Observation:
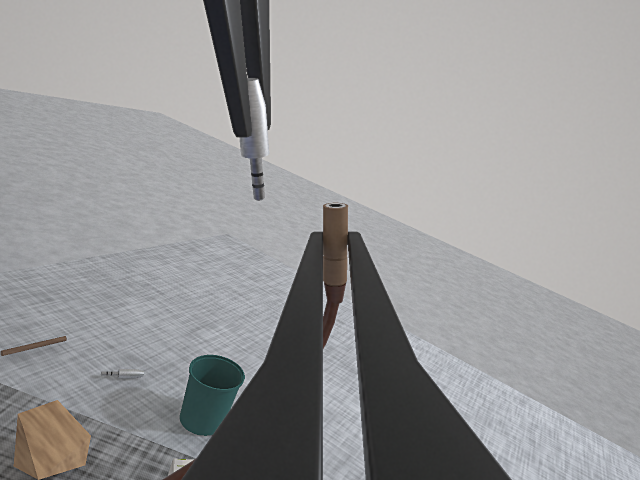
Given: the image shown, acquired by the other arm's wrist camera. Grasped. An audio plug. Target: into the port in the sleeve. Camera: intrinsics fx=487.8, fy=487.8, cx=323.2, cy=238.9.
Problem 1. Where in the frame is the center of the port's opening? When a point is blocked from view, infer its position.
(335, 205)

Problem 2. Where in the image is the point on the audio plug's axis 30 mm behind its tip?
(249, 97)

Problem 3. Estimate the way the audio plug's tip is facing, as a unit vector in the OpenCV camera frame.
[0.03, 0.89, 0.45]

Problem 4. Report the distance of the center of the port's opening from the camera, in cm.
14.1 cm

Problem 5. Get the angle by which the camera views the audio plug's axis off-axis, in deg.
68 degrees

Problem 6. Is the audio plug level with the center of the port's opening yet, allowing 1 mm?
yes

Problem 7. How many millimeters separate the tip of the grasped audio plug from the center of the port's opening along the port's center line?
0.3 mm

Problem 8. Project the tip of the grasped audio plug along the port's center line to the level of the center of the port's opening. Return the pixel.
(259, 200)

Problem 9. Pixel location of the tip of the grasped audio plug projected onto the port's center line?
(335, 204)

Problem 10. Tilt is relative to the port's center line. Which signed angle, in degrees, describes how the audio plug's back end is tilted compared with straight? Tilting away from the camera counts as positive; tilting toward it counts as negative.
-9°

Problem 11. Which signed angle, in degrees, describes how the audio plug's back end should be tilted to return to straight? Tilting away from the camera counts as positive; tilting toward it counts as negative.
+9°

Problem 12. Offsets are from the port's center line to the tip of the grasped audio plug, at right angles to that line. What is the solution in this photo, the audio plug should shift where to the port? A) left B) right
B

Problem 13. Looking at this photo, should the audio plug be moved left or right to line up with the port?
It should be moved right.

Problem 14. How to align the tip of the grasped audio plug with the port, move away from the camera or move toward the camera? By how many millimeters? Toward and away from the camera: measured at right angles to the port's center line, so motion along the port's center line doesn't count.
toward, 7.8 mm
